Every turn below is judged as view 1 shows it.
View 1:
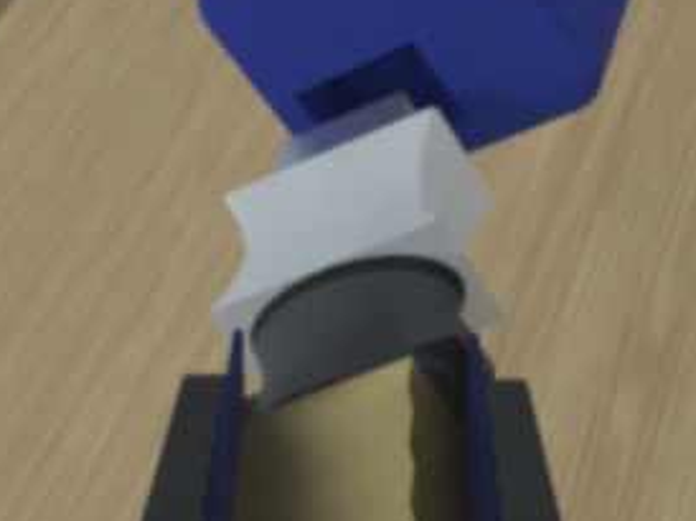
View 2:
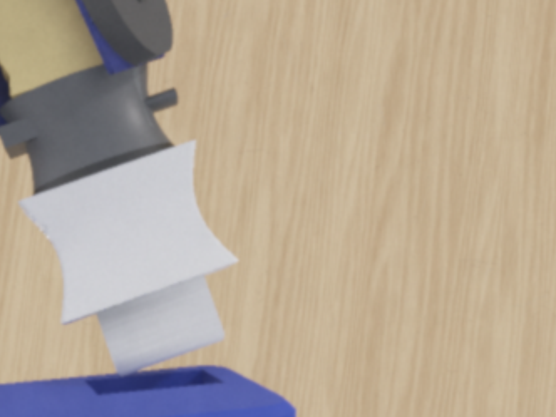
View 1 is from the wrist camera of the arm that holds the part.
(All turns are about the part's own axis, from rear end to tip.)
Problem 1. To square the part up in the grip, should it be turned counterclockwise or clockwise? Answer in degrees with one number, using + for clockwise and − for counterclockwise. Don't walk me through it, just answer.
29
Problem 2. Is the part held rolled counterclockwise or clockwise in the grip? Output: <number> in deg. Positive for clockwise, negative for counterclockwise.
-29
